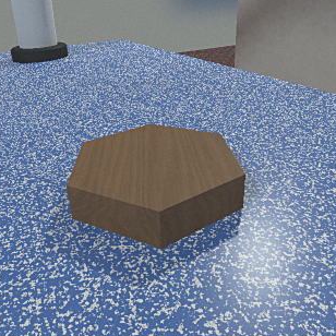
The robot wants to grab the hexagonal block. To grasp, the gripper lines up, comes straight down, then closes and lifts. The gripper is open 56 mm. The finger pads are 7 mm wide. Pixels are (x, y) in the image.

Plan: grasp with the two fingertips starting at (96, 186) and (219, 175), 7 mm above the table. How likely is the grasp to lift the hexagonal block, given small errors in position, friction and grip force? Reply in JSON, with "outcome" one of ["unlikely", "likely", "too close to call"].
{"outcome": "unlikely"}
